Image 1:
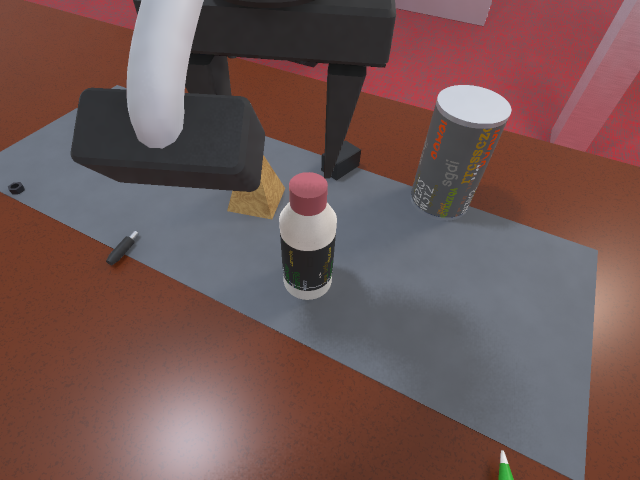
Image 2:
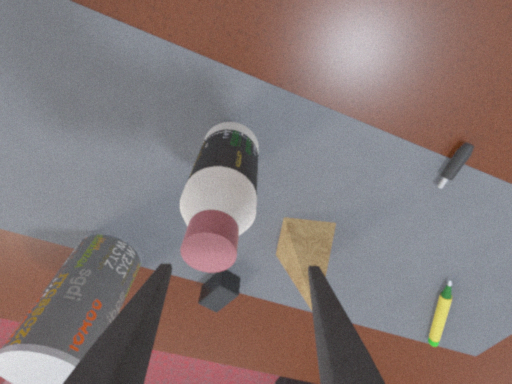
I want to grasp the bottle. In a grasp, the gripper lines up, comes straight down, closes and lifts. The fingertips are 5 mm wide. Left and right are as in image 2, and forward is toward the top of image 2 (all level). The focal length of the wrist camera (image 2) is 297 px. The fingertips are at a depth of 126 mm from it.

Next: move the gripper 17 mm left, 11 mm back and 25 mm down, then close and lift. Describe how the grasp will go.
It's held firmly, and lifts cleanly.

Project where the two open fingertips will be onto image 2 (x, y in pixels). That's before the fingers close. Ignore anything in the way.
(154, 243) and (266, 244)

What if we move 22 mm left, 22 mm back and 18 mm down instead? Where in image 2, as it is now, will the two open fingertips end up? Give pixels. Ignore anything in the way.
(145, 268) and (256, 270)

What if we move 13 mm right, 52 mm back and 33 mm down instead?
(219, 283) and (314, 285)
